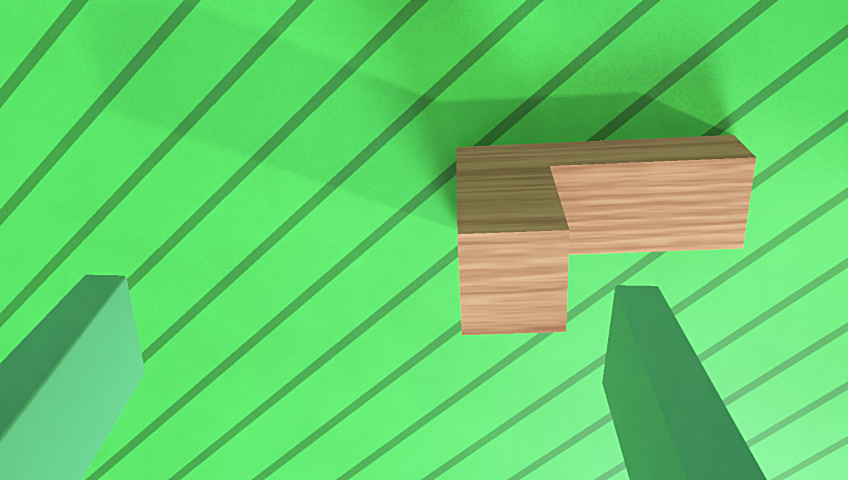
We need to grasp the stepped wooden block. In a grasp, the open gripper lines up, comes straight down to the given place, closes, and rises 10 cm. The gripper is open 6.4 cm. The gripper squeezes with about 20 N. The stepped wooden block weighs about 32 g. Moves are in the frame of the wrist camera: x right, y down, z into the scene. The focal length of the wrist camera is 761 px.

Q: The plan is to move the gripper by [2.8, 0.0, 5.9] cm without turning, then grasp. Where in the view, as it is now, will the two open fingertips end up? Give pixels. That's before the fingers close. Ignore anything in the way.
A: [370, 293] and [673, 299]

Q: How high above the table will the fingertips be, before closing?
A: 5.6 cm

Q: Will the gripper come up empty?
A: Yes
